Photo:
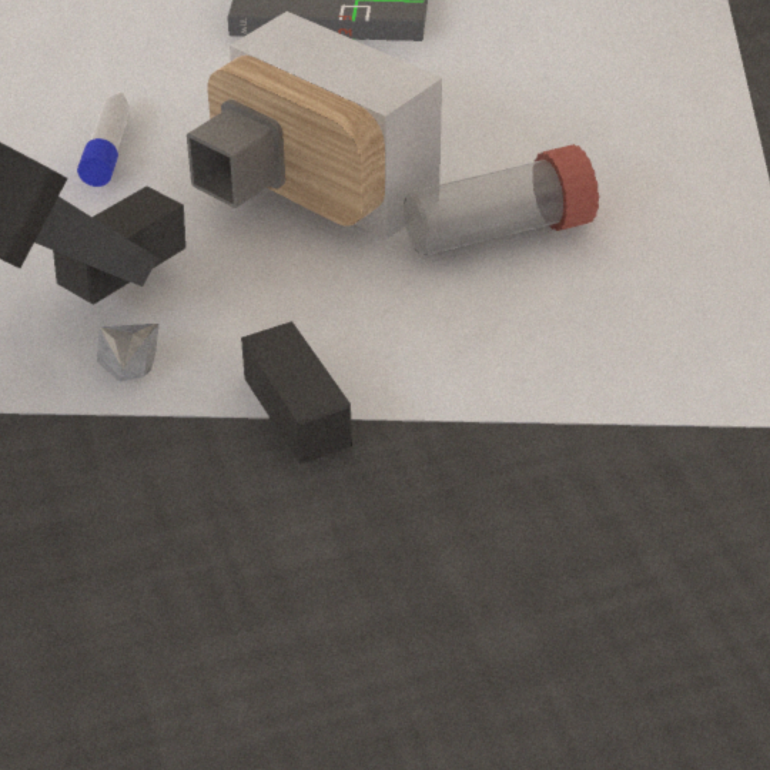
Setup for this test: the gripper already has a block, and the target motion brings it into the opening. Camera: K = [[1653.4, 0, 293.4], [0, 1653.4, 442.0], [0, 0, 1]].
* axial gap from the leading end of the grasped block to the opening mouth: 18 mm

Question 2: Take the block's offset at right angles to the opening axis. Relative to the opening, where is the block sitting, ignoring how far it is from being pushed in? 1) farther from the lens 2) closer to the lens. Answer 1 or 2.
1
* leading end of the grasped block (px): (167, 216)

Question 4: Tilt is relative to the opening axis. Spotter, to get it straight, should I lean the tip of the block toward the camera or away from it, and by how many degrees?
Toward the camera, 3°
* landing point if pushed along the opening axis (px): (212, 187)

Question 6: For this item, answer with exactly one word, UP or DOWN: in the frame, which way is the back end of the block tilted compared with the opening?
UP
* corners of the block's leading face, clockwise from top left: (149, 187), (183, 204), (185, 244), (152, 227)
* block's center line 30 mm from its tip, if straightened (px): (88, 268)
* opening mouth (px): (211, 171)
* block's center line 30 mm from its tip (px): (88, 263)
